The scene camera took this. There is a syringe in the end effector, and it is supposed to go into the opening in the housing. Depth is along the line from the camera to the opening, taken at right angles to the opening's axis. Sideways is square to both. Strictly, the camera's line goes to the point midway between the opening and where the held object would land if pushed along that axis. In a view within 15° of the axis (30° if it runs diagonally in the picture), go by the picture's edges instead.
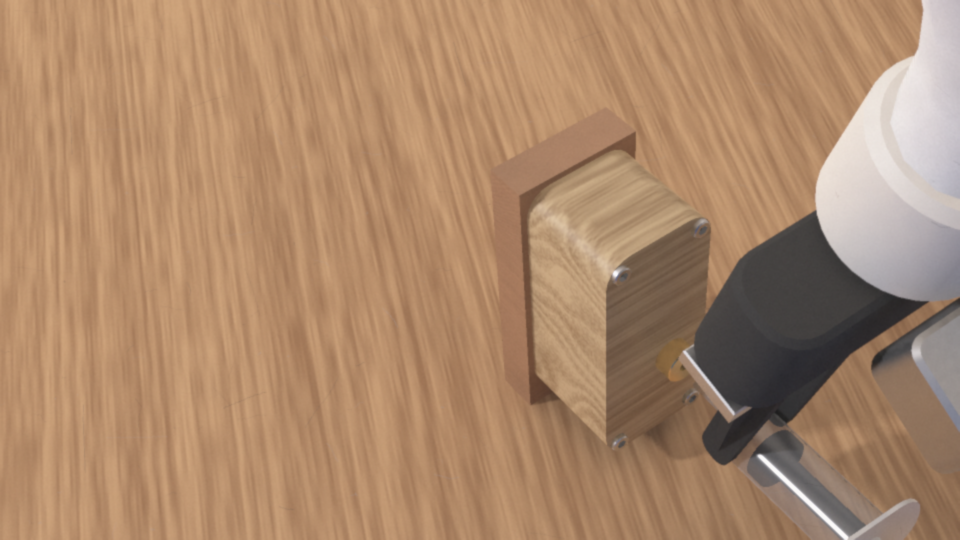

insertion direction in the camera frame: [-0.59, -0.57, 0.58]
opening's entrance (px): (684,366)
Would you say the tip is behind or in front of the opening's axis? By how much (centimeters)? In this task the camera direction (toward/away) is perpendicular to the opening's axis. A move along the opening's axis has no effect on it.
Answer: 1.4 cm behind
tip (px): (696,383)
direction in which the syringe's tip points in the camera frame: [-0.57, -0.57, 0.59]
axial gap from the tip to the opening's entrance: 0.1 cm
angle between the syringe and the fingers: 71°
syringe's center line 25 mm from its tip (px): (743,428)
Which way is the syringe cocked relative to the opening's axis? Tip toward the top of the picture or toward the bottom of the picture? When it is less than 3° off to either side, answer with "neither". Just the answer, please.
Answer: neither
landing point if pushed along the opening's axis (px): (694,382)
